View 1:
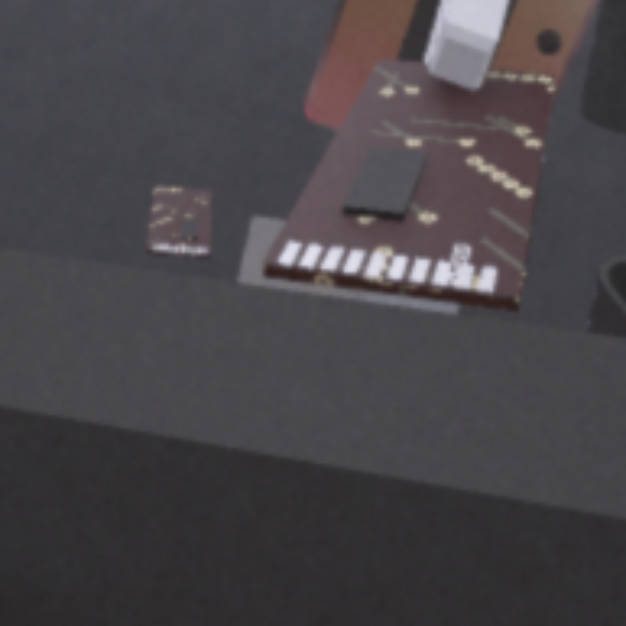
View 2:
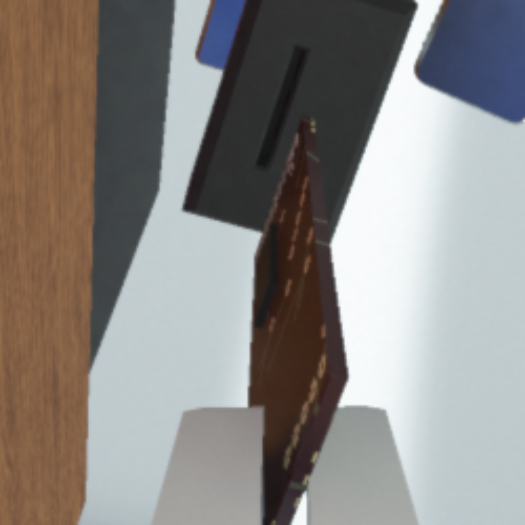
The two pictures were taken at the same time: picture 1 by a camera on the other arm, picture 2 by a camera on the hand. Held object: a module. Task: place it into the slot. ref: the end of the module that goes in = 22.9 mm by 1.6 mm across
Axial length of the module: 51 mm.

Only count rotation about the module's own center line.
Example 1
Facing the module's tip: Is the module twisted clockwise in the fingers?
no

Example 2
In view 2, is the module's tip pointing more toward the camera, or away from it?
away
